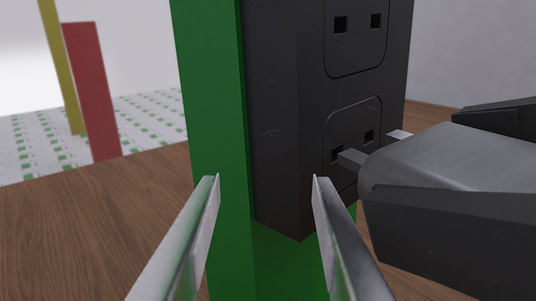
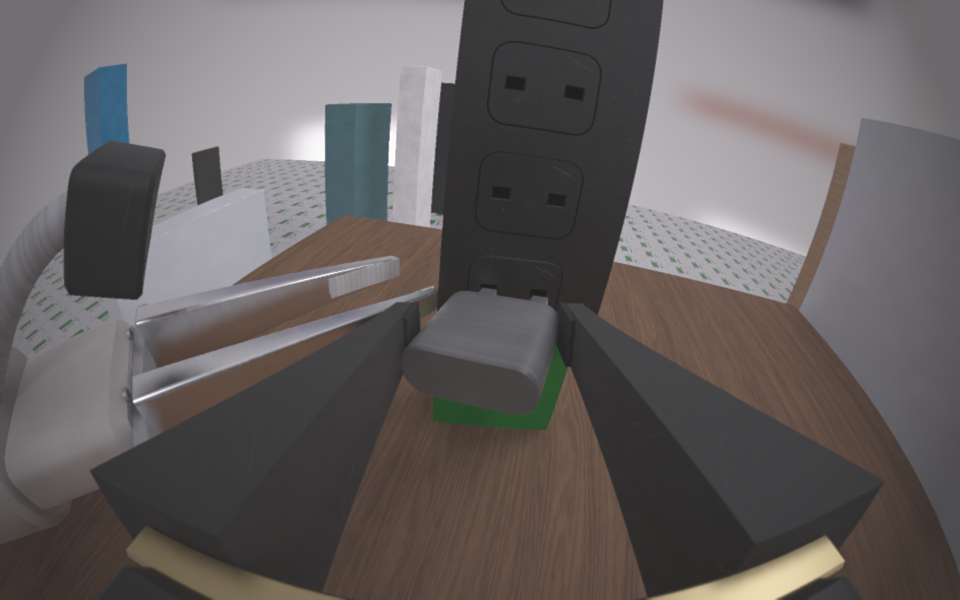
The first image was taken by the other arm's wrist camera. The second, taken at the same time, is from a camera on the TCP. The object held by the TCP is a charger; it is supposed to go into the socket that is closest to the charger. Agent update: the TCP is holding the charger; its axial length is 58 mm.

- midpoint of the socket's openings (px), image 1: (354, 145)
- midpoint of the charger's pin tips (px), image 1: (367, 145)
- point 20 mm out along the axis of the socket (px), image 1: (407, 157)
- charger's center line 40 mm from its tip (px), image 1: (474, 187)
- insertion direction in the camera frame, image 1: [-0.72, -0.22, 0.65]
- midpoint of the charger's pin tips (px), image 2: (514, 296)
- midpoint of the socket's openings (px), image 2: (513, 292)
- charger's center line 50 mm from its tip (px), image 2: (474, 366)
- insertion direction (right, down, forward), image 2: [0.02, -0.49, 0.87]
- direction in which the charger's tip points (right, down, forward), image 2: [0.32, -0.43, 0.84]
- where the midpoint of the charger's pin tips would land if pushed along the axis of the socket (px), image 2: (513, 290)
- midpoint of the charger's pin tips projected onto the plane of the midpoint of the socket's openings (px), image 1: (354, 142)
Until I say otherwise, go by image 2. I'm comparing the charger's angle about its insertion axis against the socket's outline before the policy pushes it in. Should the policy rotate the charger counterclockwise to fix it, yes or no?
No.
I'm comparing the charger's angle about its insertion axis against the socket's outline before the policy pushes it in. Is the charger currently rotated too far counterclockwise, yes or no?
Yes.
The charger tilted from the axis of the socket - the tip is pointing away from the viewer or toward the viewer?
away
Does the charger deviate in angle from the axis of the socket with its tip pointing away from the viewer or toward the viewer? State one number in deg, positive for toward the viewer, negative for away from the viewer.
-5.1
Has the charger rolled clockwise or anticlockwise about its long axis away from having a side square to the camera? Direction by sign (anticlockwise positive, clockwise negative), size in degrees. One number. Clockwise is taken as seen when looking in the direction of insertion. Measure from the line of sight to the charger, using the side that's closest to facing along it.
+23.2
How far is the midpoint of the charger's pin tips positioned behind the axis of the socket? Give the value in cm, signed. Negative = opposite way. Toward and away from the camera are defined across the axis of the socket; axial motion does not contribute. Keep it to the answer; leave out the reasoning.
-0.10
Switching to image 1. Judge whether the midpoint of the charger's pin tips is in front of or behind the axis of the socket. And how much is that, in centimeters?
in front, 0.04 cm
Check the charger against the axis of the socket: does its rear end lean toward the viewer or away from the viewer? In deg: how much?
toward, 16.6 degrees
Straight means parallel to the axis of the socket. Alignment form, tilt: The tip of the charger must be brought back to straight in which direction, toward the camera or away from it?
The tip must be brought back 16.6° toward the camera.
